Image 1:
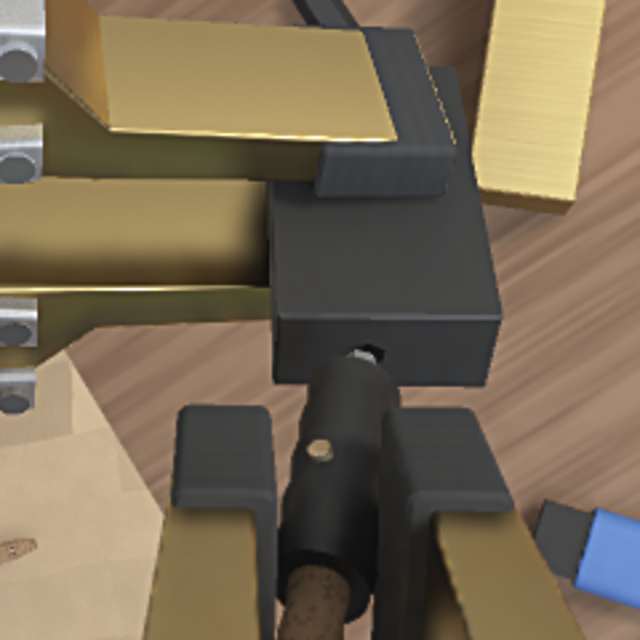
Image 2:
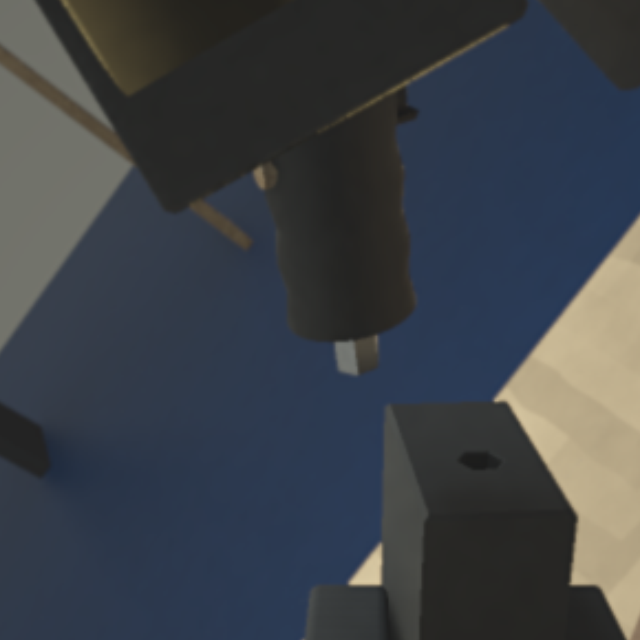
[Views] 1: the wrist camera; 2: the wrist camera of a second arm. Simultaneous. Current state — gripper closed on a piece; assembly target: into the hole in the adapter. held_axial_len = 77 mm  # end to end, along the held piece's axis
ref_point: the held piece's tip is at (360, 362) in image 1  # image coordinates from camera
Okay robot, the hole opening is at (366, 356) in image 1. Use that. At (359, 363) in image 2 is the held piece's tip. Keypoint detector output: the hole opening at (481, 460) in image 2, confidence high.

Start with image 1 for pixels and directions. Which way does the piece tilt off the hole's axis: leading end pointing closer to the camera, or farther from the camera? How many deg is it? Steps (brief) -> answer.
If it were straight, the piece would be seen about 51° from end-on
It's seen about 42° from end-on
Its tail end leans 51 - 42 = 9° closer to the camera, so its leading end points farther from the camera
So: 9° farther
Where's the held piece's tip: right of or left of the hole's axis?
Left
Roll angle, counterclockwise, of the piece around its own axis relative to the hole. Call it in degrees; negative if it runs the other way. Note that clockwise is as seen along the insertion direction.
21
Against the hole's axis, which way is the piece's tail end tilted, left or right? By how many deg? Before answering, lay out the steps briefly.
Leading end at (360, 362)
30 mm back along its center line: (320, 581)
If it were straight, that would be at (382, 615)
The difference has a component of 58.0 px left
At about 11.0 px/mm, that's 58.0 / 11.0 = 5.3 mm
Its tail end leans asin(5.3 / 30) = 10° that way, so its leading end points right
So: 10° left
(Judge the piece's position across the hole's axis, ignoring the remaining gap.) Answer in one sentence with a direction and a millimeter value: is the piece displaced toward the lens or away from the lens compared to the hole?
It is displaced 12.3 mm toward the lens.
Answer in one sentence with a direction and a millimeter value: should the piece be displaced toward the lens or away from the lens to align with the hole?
It should be displaced 12.3 mm away from the lens.
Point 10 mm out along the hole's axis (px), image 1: (373, 423)
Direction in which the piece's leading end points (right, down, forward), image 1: [0.21, -0.59, 0.78]
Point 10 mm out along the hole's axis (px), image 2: (487, 360)
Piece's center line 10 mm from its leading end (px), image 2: (345, 260)
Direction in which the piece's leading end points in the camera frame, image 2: [0.11, 0.78, 0.61]
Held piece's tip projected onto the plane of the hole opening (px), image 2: (357, 476)
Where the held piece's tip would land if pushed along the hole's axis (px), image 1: (353, 288)
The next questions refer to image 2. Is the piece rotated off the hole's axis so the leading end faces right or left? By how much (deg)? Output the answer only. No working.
6° right
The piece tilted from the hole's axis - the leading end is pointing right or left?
Right
